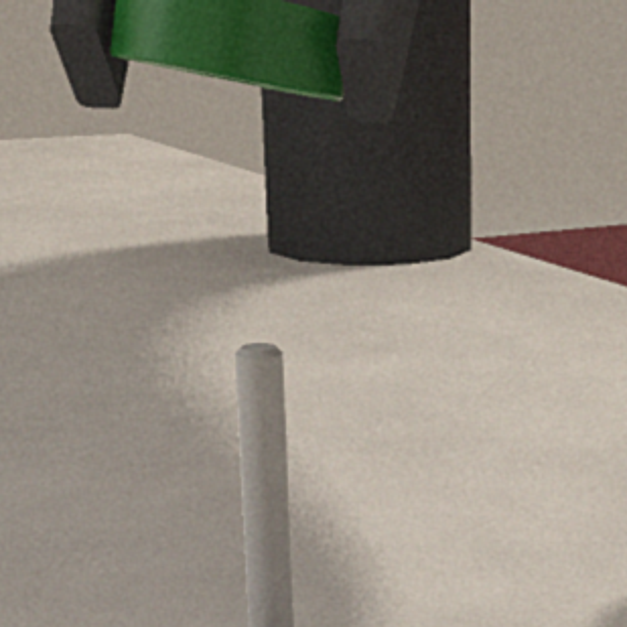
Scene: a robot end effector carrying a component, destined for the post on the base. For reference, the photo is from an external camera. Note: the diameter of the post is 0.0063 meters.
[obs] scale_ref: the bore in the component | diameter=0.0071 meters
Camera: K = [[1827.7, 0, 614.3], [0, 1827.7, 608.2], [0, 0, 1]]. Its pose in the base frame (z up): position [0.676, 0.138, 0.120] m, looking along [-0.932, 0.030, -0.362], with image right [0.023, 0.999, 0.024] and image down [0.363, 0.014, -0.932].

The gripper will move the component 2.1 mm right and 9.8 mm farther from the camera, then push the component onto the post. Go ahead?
Not yet. Tilt the component's rear end 11 deg left and 6 deg closer to the camera, pivoting on its bottom. Then make that move, and guide it straight on.
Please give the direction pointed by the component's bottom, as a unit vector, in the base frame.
[0.14, -0.16, -0.98]
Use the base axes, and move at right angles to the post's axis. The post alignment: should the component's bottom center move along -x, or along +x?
-x
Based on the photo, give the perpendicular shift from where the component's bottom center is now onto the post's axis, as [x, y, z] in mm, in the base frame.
[-10.0, 0.4, 0.0]
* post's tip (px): [258, 346]
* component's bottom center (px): [228, 78]
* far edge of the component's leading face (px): [226, 80]
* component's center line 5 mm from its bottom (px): [233, 36]
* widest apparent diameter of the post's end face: 36 px
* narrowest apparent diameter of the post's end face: 8 px
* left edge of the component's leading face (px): [110, 55]
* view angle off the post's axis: 77 deg
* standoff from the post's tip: 35.0 mm
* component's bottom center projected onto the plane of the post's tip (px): [242, 364]
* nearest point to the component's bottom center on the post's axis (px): [245, 71]
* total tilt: 12 deg
